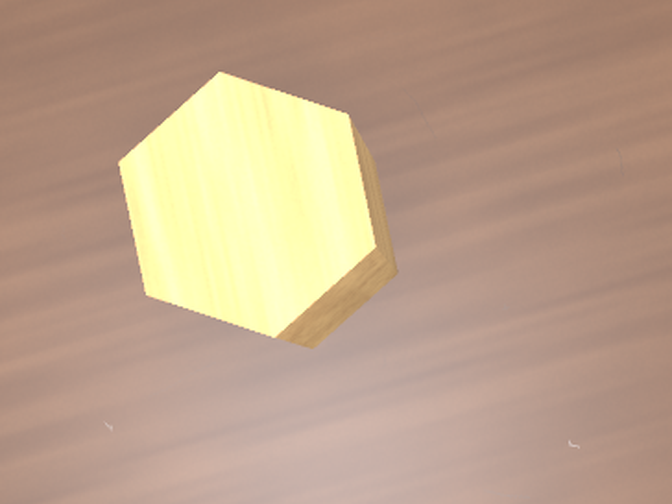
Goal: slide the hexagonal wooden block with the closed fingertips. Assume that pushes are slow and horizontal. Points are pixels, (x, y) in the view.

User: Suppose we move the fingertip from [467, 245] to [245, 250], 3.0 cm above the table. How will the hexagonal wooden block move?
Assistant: It slides, and turns clockwise by about 35° (seen from above).
